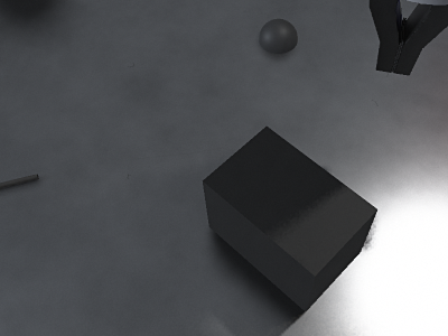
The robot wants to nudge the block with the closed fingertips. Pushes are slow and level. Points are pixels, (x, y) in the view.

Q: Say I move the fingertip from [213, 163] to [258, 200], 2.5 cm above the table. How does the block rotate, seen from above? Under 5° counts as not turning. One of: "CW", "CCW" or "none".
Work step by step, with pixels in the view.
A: In the view, it goes mostly right.
The center of mass is at [286, 218]. Projected to the push's height, it's at [285, 223].
The push's line passes through the center of mass.
Pushing right, through the center of mass, slides it with almost no turn.
Answer: none
